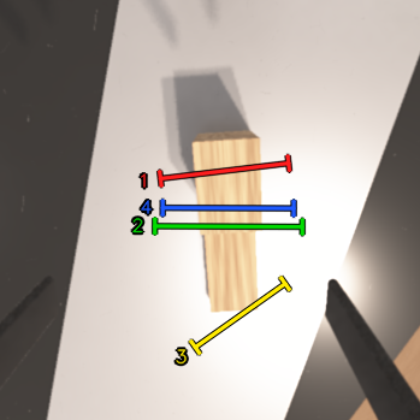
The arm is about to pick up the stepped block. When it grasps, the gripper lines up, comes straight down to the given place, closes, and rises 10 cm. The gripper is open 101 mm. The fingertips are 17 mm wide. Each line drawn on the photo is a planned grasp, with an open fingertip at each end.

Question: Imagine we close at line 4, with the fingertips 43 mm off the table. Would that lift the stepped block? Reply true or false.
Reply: true
